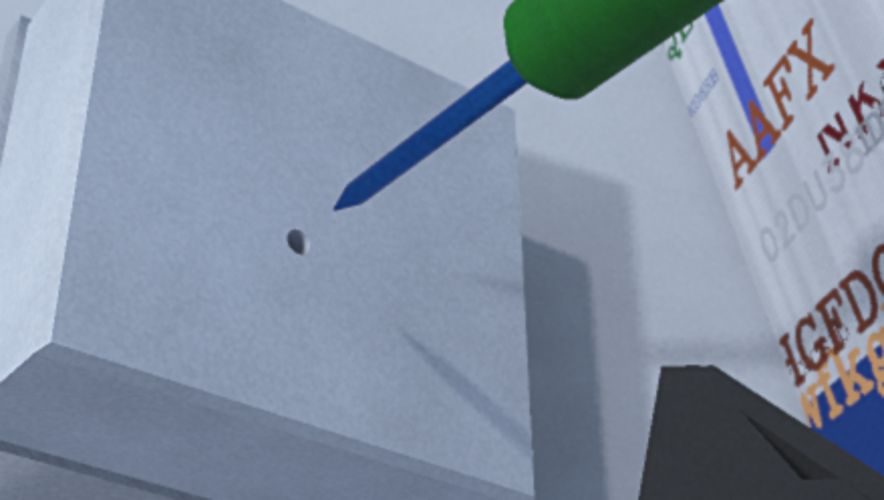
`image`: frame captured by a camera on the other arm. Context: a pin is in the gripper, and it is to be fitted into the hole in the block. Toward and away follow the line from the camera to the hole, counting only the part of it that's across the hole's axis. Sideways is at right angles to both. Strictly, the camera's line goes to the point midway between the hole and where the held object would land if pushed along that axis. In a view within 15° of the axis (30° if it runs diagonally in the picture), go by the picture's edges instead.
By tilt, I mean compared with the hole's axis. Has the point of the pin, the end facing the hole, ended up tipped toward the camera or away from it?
Away from it
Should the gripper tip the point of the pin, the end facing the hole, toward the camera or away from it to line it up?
Toward the camera
